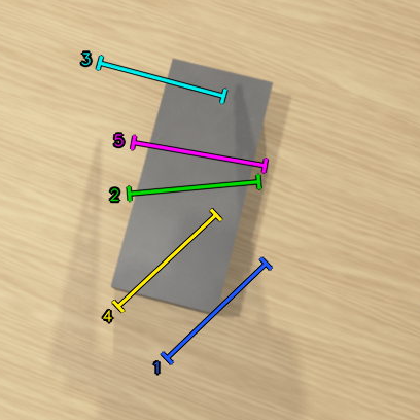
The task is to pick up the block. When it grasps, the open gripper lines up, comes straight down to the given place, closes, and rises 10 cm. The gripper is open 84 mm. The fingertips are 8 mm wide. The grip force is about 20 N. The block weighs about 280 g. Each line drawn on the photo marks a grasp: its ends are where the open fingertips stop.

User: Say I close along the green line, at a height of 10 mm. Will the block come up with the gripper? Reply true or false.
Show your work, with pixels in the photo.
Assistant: Open fingertips: [129, 193] and [258, 181]
Way in: clear.
The fingers overlap it by 23 mm from their tips.
Width at the pads: 71 mm
Once gripped, the pads press on it about 20° from head-on.
Weight: about 280 g
Center of mass: [192, 188], 2 mm horizontally from the middle of where it's gripped
The pads can hold that.
Answer: true
